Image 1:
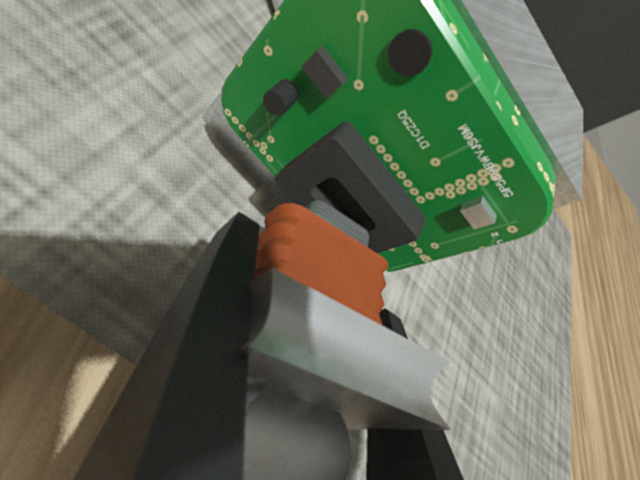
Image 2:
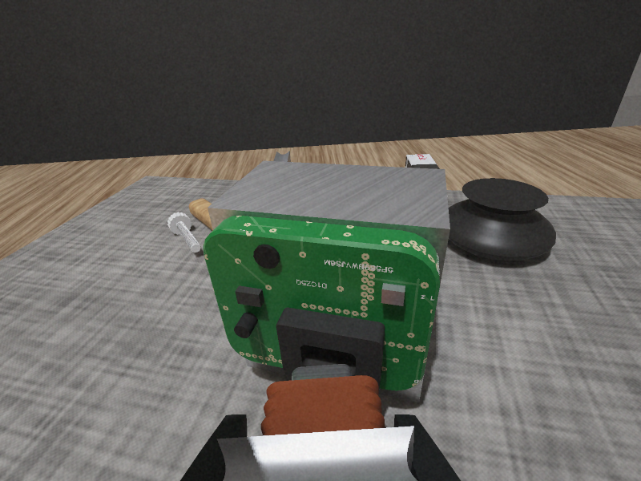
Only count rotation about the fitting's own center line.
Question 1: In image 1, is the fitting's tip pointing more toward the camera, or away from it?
Away
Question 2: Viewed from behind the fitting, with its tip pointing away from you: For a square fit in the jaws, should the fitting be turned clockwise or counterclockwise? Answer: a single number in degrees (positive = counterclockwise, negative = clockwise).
-6
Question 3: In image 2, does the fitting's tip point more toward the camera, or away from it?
Away
